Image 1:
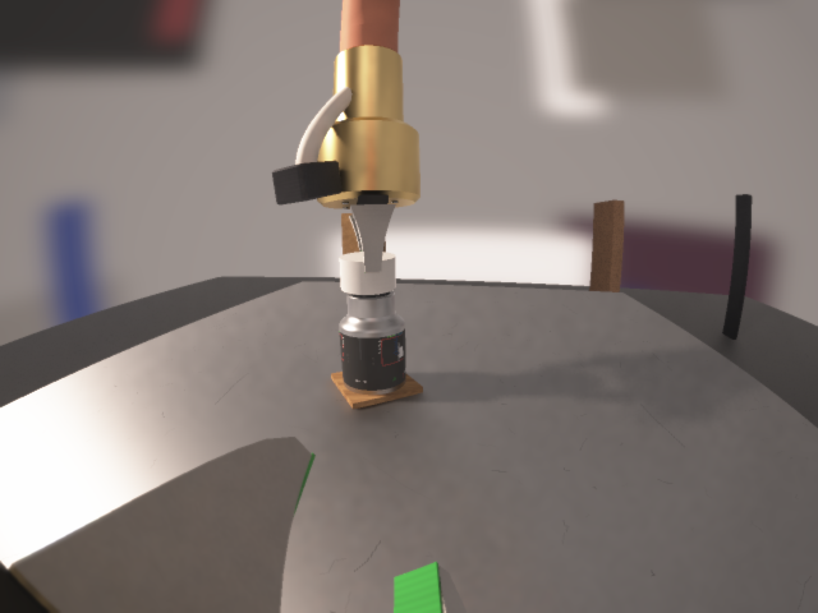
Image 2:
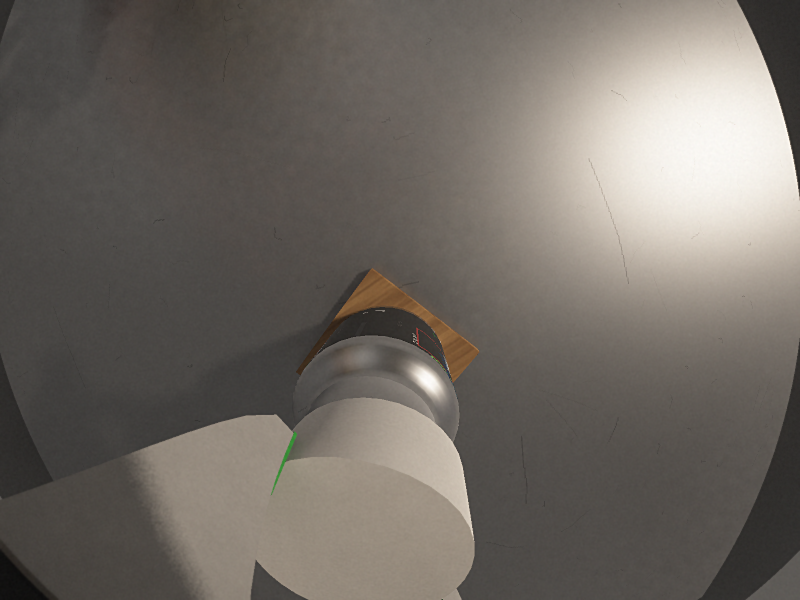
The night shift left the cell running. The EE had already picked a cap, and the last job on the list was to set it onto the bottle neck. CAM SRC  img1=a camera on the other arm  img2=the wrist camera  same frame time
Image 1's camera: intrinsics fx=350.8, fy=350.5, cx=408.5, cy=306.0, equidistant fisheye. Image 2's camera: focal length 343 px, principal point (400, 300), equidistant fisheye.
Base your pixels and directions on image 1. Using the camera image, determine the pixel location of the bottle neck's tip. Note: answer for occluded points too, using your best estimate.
(370, 293)
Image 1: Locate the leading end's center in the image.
(368, 287)
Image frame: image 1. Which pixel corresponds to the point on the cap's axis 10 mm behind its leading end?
(368, 275)
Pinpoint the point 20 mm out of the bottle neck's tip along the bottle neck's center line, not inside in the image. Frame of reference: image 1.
(370, 268)
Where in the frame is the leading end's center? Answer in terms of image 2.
(370, 479)
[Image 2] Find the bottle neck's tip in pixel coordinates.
(364, 467)
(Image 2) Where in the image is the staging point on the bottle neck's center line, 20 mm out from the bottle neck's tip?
(353, 523)
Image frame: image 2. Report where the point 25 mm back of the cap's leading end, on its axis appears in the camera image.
(350, 553)
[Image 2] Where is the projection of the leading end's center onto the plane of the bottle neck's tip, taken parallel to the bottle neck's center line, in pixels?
(372, 467)
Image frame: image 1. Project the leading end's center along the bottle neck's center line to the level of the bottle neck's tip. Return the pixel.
(368, 293)
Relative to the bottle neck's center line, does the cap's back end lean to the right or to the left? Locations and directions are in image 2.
left
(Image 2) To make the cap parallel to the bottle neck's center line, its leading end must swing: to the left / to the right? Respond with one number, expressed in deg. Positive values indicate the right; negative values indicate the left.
-3
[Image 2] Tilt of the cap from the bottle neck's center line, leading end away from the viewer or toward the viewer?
away
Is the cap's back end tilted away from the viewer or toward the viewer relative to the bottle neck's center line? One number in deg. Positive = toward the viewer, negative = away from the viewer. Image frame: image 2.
4
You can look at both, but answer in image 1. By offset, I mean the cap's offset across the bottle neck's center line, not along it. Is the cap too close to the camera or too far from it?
Too far
